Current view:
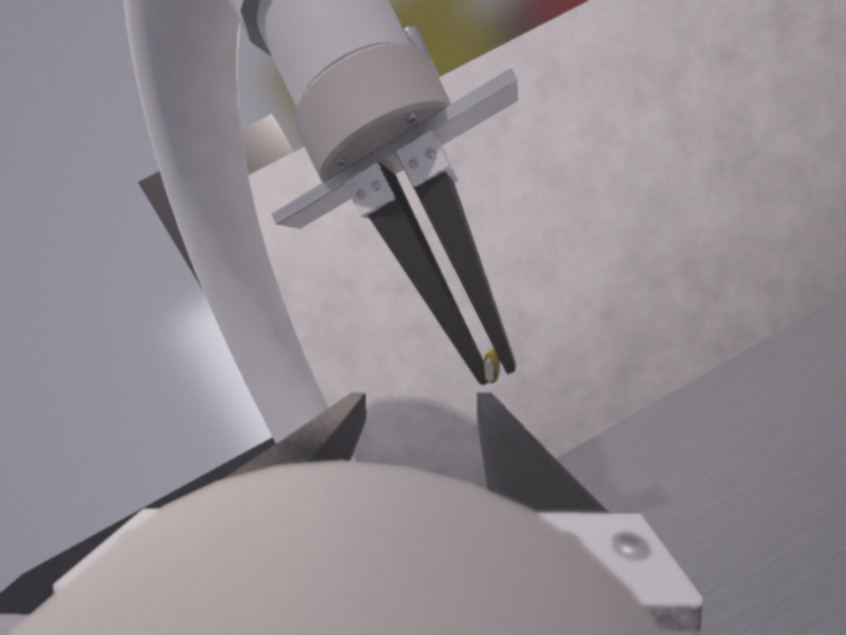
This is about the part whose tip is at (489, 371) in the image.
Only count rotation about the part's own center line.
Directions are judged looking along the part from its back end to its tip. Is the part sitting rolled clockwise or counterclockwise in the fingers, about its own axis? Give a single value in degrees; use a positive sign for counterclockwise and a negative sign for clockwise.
22

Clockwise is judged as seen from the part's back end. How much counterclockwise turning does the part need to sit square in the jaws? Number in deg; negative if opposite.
-22
